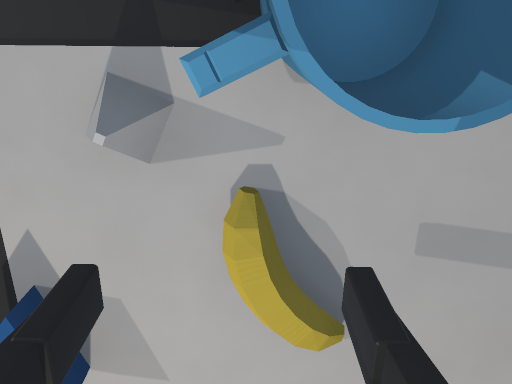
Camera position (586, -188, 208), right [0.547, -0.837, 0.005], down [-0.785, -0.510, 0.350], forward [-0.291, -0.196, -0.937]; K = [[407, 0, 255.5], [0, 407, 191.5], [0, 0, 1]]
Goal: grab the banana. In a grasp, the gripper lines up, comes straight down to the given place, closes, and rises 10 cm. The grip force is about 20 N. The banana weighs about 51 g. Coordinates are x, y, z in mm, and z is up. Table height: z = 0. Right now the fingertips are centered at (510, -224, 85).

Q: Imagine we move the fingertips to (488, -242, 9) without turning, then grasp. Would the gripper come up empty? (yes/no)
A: no

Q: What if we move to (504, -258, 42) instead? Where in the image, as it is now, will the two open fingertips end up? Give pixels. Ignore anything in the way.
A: (192, 279) and (373, 281)

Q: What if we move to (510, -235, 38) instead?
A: (157, 242) and (341, 244)

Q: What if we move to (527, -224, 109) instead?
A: (97, 293) and (395, 296)
